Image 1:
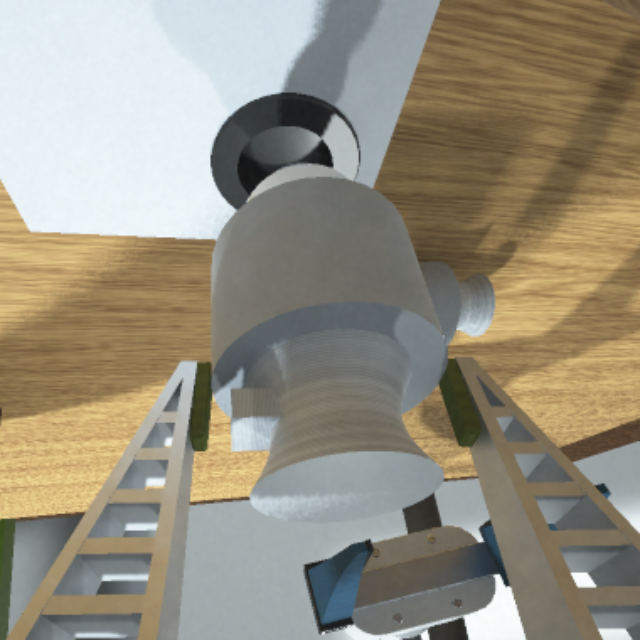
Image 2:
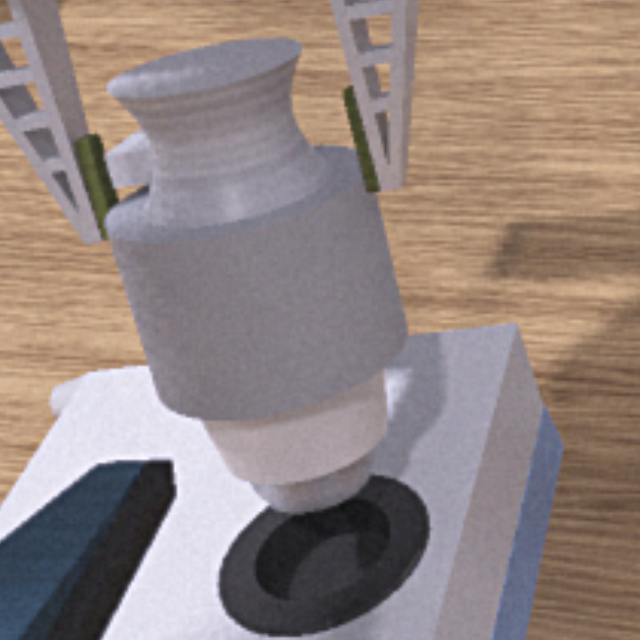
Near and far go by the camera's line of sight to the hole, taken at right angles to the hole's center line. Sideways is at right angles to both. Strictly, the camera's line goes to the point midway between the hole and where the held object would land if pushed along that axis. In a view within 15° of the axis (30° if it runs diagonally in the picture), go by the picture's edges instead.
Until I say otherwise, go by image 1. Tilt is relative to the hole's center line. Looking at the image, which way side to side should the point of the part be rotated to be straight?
Right
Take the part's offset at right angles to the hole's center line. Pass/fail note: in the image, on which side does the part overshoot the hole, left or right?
Right
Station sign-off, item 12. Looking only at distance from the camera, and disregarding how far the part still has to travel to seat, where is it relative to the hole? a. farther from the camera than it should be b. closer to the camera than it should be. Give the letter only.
b
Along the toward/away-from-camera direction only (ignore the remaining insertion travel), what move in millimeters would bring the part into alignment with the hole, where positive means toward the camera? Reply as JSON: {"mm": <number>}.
{"mm": -2.3}
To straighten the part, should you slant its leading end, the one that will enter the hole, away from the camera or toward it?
toward
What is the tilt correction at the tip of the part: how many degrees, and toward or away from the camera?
9.9° toward the camera
